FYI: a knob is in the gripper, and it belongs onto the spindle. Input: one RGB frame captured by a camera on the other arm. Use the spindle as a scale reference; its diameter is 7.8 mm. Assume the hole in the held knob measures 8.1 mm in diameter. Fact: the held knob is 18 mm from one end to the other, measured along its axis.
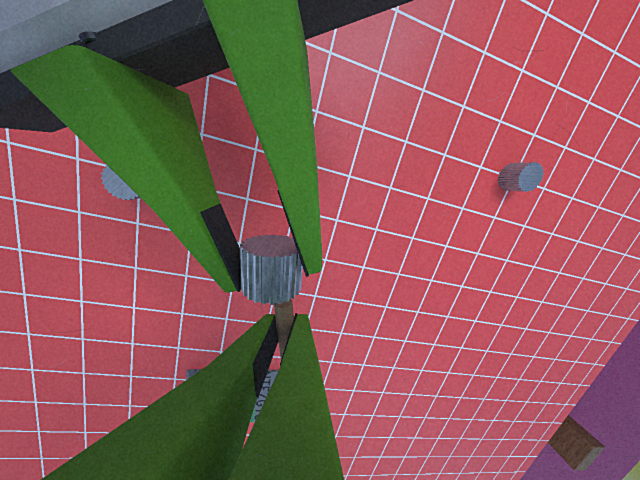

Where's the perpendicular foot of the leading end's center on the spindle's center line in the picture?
[280, 281]

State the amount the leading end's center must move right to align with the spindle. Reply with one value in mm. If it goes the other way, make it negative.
4

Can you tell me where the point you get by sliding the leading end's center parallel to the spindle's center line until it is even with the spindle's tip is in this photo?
[274, 307]

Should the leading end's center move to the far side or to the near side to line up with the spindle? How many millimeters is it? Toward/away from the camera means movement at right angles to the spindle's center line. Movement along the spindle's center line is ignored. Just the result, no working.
Far side, 3 mm

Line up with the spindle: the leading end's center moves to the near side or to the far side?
Far side

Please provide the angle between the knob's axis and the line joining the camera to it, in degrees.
58°

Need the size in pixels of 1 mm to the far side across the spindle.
1.4

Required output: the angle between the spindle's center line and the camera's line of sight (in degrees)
55°

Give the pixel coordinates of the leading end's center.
[272, 286]

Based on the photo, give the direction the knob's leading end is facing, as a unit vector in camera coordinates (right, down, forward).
[-0.10, 0.94, 0.34]

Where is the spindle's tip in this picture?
[283, 302]

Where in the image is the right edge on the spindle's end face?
[292, 300]

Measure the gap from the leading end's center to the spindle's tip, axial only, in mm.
10 mm

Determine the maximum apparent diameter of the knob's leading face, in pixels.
55 px

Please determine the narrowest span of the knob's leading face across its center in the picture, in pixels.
29 px

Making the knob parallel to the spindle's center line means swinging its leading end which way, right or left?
Right

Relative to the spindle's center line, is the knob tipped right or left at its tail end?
Right
